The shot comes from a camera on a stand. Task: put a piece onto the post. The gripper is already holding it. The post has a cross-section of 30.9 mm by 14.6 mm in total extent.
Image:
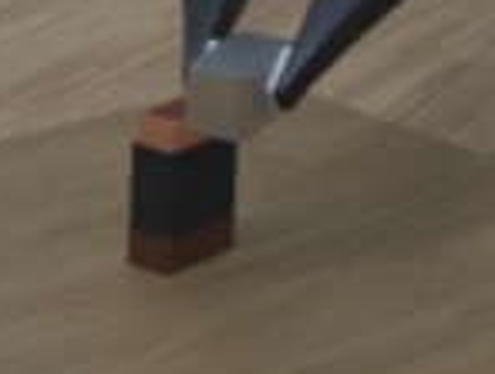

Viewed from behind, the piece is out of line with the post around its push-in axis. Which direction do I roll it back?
Clockwise

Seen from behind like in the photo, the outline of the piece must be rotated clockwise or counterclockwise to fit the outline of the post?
clockwise

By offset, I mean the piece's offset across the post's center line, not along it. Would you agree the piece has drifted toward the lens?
Yes

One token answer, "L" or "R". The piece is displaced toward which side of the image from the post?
R

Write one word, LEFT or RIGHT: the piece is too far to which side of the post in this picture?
RIGHT

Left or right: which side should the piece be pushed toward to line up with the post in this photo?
left

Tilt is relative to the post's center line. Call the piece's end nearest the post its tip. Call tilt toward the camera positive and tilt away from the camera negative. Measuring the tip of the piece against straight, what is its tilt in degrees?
-3°

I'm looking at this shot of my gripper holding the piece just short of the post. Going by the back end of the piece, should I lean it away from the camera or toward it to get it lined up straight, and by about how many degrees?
Away from the camera, 3°
